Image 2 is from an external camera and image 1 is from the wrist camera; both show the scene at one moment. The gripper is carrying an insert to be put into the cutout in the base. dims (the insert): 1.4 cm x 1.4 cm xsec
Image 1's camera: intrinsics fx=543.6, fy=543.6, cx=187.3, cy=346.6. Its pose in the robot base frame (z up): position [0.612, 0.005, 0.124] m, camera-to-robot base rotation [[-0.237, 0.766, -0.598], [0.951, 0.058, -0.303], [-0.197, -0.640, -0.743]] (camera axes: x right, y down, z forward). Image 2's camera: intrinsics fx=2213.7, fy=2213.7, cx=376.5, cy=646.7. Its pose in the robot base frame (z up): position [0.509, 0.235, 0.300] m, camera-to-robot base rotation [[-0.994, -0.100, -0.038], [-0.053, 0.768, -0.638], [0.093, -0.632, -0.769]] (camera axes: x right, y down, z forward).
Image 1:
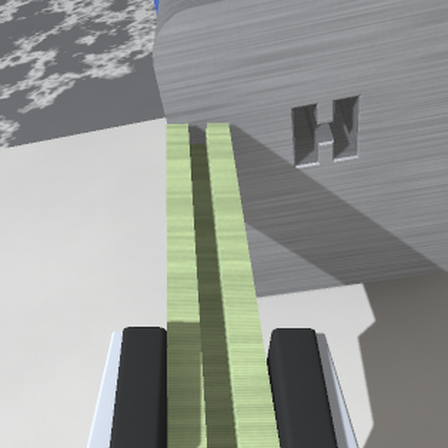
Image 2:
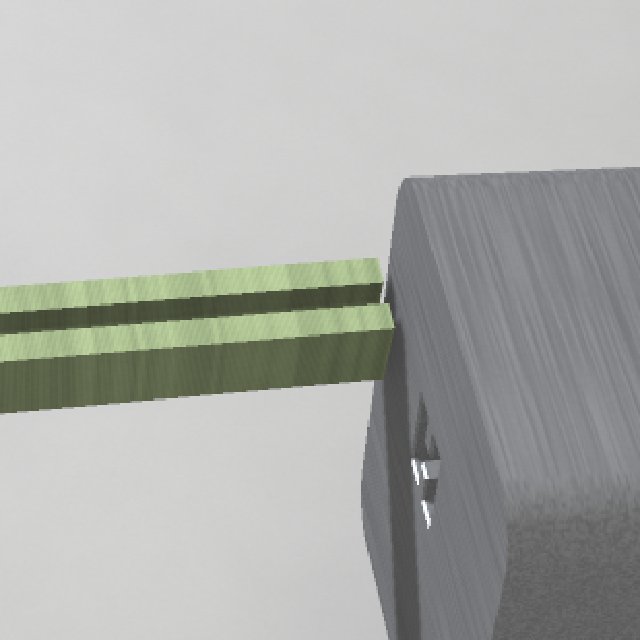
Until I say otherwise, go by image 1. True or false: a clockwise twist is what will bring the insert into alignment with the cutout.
False
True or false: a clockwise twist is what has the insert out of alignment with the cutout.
True
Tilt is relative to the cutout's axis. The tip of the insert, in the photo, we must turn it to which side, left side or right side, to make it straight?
right
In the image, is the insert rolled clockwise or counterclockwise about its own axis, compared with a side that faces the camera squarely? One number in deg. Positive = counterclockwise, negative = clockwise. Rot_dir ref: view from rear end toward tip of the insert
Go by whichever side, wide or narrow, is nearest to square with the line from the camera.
-4.8
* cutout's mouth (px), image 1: (326, 133)
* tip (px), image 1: (196, 152)
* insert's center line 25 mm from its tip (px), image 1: (201, 216)
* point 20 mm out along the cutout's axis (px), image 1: (341, 182)
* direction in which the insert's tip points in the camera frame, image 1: [-0.03, -0.76, 0.65]
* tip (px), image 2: (380, 318)
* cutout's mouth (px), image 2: (425, 460)
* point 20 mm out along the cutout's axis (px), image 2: (297, 468)
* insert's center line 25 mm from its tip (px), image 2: (228, 331)
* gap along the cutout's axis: 2 mm
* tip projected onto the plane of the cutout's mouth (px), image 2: (390, 318)
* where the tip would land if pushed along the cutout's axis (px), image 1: (196, 148)
